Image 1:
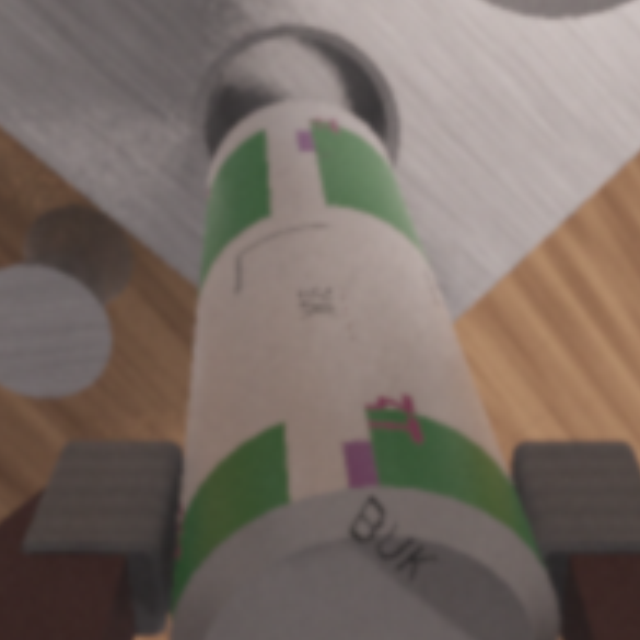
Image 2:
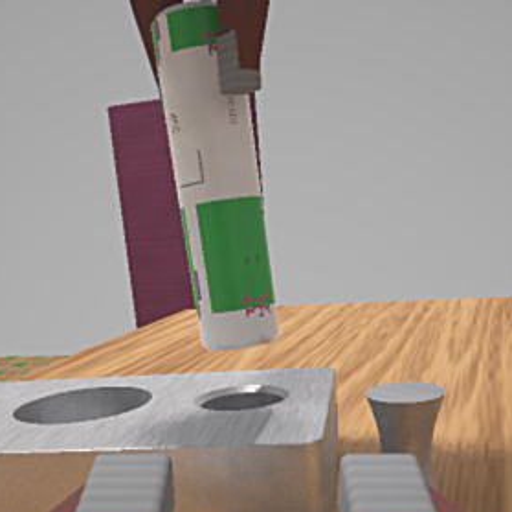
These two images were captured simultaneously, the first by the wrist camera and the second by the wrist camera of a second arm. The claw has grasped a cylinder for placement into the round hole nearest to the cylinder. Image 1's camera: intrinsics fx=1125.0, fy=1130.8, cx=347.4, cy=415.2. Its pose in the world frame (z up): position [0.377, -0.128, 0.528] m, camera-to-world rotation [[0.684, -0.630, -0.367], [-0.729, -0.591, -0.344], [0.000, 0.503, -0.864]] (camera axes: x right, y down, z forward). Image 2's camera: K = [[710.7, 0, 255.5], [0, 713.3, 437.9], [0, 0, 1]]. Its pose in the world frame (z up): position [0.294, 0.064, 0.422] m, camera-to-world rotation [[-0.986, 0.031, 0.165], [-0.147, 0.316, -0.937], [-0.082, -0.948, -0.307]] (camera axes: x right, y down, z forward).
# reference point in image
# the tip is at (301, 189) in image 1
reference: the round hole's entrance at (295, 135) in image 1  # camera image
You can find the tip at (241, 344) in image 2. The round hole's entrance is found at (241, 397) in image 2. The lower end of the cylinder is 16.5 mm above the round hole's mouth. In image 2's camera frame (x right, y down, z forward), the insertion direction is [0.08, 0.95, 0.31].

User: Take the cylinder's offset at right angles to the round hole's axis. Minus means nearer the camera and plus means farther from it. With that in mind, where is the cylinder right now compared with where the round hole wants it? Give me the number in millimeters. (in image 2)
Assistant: +3 mm

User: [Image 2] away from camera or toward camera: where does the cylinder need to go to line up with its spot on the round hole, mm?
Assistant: toward camera, 3 mm
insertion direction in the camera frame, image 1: [0.00, -0.50, 0.86]
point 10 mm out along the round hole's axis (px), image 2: (238, 366)
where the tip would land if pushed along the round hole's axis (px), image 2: (245, 394)
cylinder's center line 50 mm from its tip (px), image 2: (217, 180)
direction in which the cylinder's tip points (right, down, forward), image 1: [-0.08, -0.49, 0.87]
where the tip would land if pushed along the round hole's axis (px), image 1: (305, 152)

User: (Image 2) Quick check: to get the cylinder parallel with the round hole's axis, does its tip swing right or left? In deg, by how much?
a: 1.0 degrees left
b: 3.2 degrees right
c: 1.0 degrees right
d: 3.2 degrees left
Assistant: d

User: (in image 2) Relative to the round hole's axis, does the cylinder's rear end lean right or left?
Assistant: left

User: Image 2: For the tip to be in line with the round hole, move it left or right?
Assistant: left

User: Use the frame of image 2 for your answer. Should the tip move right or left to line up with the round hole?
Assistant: left

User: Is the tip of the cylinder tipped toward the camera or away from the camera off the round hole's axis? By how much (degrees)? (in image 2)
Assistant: toward, 3.4 degrees

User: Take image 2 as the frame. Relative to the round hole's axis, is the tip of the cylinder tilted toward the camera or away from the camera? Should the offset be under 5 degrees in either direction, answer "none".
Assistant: none
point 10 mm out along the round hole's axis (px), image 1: (292, 155)
